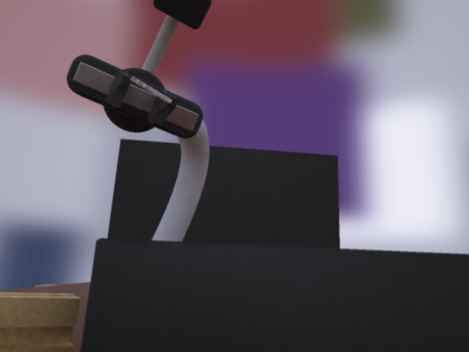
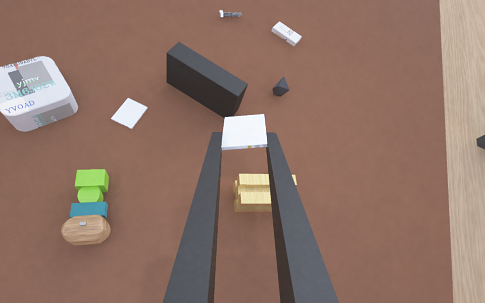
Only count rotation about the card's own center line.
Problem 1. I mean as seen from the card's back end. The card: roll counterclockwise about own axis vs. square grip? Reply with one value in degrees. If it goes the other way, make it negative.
+7

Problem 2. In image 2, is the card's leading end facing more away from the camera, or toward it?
Away

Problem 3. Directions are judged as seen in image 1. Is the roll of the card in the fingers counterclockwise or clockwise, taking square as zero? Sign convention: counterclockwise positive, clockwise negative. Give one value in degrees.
-7

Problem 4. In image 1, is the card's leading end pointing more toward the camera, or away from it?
Toward
